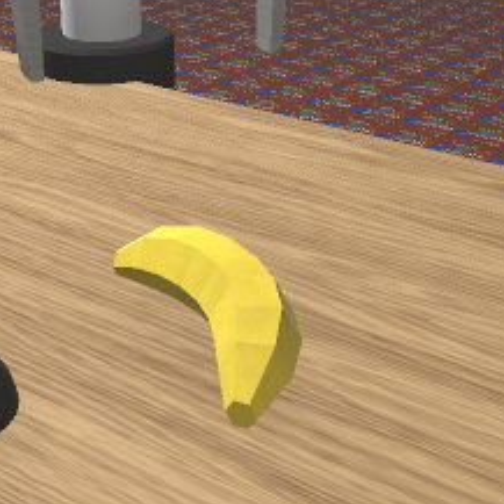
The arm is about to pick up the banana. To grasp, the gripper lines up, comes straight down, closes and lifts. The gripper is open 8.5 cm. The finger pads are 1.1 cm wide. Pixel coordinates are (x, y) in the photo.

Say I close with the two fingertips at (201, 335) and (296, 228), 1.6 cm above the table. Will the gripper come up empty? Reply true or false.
true
